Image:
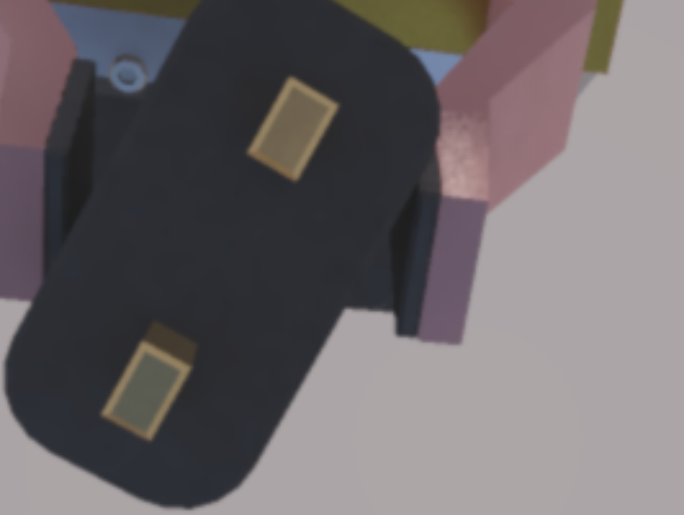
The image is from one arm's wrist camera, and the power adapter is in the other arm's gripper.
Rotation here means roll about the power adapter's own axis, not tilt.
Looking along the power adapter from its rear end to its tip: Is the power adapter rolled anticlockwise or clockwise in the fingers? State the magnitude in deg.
Anticlockwise, 24°

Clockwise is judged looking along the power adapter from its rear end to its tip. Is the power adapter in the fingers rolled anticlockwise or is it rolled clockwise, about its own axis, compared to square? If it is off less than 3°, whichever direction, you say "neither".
Anticlockwise

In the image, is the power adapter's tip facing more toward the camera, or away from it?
Toward

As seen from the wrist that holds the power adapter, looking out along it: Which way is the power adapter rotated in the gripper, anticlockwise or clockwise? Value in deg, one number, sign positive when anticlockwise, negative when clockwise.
24
